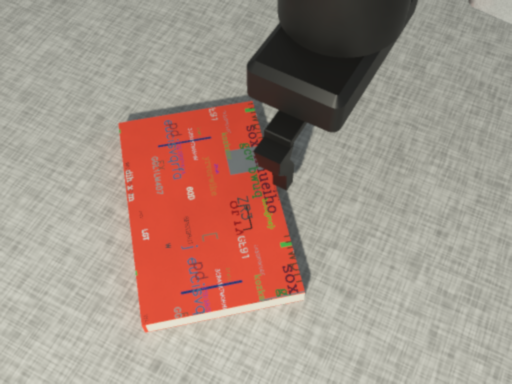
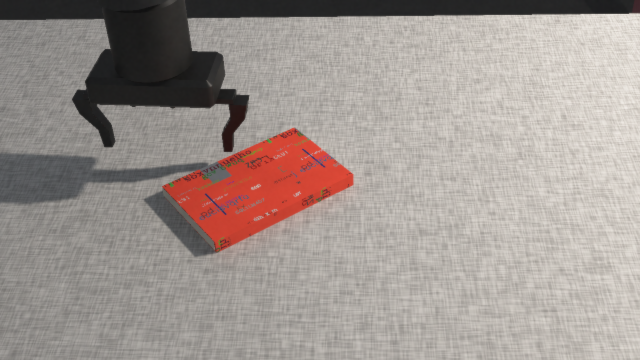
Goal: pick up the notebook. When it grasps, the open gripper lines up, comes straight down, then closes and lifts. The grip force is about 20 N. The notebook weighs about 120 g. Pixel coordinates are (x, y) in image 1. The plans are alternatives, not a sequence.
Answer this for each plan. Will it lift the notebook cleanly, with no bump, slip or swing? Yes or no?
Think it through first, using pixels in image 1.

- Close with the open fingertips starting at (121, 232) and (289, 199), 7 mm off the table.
Way in: clear.
The fingers overlap it by 5 mm from their tips.
Width at the pads: 89 mm
Once gripped, the pads press on it head-on.
Weight: about 120 g
Center of mass: (204, 205), 8 mm horizontally from the middle of where it's gripped
The pads can hold that.
Answer: Yes

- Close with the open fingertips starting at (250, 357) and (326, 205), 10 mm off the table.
Way in: clear.
The fingers overlap it by 2 mm from their tips.
They meet a corner or a slope.
That's too steep for friction to hold.
Answer: No
